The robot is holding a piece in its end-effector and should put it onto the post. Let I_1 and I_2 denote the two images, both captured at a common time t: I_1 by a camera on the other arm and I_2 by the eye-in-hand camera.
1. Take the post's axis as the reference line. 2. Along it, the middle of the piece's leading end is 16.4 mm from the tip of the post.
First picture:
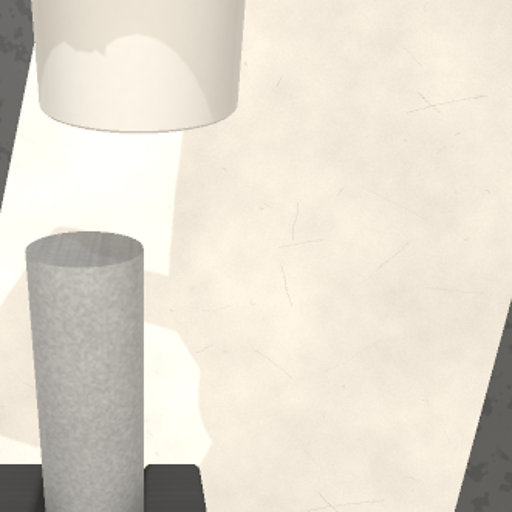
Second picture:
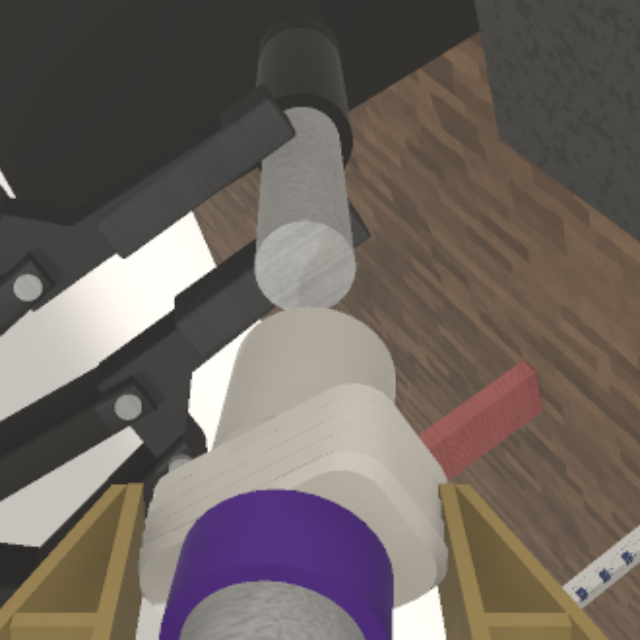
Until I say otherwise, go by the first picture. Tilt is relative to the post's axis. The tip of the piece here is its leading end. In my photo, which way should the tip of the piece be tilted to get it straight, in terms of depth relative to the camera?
Toward the camera
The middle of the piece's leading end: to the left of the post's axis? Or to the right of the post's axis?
Right
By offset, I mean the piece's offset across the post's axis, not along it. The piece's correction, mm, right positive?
-6.3 mm
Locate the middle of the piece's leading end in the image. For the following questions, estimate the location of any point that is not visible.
x=138, y=104
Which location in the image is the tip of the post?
x=84, y=248
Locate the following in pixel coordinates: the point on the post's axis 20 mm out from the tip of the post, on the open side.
x=77, y=65
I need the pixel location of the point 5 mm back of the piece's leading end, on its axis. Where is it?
x=138, y=53
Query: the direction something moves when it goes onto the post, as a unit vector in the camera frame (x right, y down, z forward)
[0.00, 0.89, 0.46]
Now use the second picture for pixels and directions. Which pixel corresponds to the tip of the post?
x=305, y=267
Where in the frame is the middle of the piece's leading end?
x=314, y=375
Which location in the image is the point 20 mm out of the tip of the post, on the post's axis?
x=307, y=338
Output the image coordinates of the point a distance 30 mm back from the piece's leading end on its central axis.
x=289, y=548
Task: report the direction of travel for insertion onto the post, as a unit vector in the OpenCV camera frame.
[0.00, -0.30, 0.95]
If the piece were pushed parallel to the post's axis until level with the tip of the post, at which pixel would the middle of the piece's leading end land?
x=312, y=314
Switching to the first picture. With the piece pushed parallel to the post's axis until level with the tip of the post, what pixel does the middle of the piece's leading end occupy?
x=139, y=256
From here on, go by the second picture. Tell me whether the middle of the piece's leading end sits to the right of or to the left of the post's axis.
Right
